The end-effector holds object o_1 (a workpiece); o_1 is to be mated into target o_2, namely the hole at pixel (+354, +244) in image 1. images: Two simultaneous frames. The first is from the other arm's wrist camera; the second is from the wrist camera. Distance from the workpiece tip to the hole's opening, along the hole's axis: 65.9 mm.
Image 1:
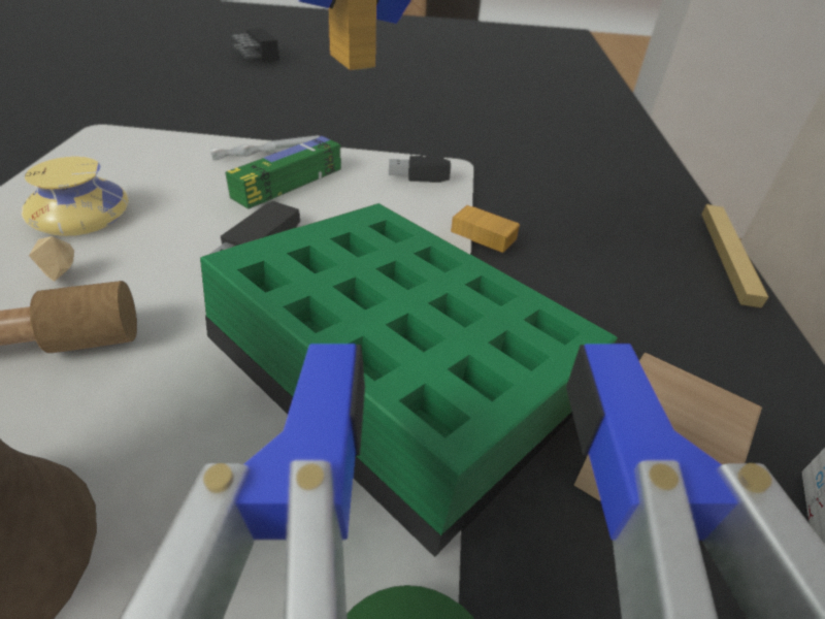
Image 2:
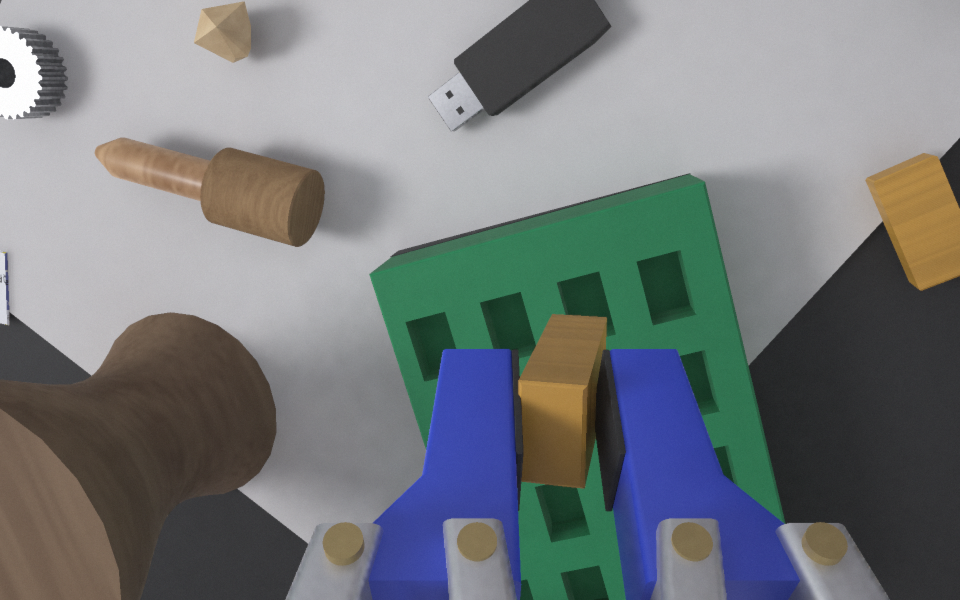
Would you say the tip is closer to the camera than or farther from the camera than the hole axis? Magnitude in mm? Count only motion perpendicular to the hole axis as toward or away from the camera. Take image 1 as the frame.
5.3 mm farther
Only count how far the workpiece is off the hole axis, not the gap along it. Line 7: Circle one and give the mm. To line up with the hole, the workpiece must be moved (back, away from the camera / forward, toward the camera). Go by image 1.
Forward, toward the camera, 5.3 mm
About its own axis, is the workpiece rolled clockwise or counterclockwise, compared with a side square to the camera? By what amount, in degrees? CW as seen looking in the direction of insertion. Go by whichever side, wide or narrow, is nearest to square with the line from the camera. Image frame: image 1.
25 deg counterclockwise
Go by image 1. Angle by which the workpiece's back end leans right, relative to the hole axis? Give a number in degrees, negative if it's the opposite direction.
-5
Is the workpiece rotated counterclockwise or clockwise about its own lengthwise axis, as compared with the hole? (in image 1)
clockwise
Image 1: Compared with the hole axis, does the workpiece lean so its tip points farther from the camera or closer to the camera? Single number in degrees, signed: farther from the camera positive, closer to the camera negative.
6
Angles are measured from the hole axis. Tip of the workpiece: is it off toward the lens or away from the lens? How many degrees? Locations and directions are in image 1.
Away from the lens, 6°
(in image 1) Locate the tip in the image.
(352,61)
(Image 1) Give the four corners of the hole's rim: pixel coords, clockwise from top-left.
(329,238), (350,231), (379,249), (358,257)
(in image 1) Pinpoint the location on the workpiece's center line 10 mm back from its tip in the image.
(352,29)
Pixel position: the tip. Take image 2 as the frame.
(578,356)
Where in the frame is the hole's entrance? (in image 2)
(586,308)
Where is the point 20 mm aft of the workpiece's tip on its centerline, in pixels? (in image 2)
(562,403)
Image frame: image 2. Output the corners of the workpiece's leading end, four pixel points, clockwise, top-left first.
(555,316), (603,319), (601,396), (554,393)
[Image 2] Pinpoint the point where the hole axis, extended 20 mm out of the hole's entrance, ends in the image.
(587,328)
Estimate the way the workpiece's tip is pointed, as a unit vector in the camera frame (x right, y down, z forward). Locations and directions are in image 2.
[0.24, -0.28, 0.93]
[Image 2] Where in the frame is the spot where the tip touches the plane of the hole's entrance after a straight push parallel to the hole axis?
(576,280)
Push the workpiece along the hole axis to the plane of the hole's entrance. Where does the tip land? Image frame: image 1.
(340,236)
